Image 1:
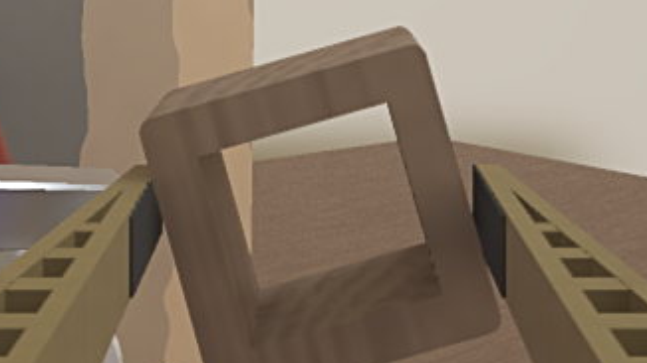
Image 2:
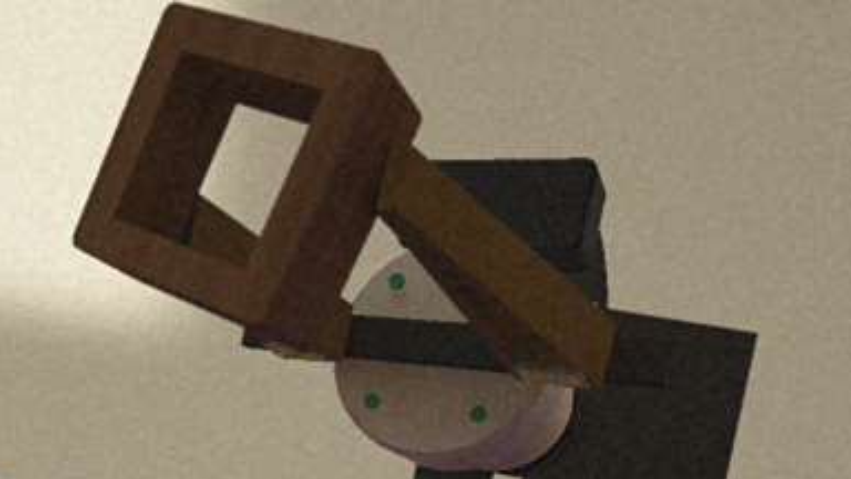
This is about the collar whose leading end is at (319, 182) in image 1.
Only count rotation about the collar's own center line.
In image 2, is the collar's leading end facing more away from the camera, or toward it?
Toward

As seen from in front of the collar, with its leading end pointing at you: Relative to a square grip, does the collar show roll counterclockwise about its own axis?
No
